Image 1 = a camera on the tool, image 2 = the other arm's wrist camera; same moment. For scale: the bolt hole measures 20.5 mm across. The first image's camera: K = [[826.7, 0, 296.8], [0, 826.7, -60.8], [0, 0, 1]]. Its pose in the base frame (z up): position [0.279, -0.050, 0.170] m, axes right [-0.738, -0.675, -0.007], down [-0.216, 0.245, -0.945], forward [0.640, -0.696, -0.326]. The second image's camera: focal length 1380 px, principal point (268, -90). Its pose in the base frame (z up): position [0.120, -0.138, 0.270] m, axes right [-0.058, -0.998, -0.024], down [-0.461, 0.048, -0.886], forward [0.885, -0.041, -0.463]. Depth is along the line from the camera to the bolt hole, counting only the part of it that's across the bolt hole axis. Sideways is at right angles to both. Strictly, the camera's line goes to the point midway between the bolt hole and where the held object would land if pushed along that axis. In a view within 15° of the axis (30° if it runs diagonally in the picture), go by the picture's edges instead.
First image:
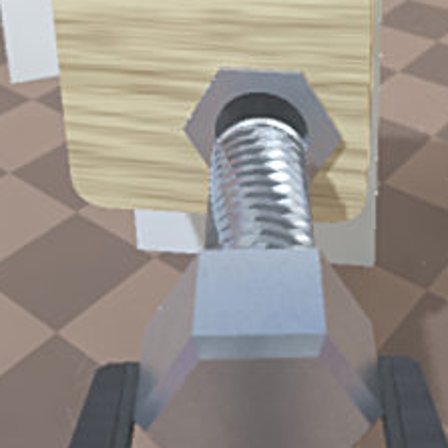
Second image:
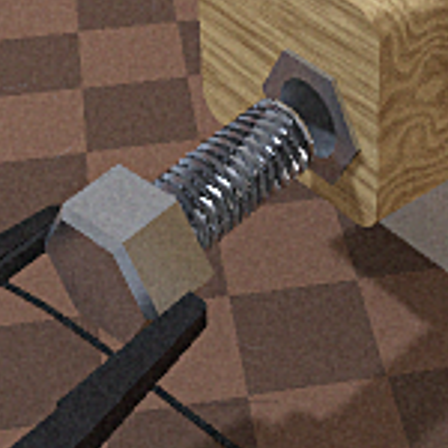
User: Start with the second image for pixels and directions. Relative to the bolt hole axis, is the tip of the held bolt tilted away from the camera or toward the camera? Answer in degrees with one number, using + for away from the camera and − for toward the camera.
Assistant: 4
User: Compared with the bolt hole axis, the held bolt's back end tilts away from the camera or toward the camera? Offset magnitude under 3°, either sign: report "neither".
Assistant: Toward
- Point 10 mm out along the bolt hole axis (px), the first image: (253, 160)
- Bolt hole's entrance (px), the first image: (261, 134)
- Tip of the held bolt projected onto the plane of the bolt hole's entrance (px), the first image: (265, 135)
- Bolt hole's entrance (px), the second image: (307, 117)
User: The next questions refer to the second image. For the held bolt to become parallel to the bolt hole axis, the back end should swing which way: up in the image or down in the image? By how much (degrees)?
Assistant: Up, 9°
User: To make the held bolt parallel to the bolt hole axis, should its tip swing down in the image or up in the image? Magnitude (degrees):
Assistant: Down, 9°
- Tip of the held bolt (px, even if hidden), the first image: (259, 155)
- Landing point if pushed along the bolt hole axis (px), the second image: (309, 120)
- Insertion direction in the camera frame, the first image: [0.11, -0.33, 0.94]
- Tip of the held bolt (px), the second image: (284, 133)
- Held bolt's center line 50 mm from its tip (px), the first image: (259, 362)
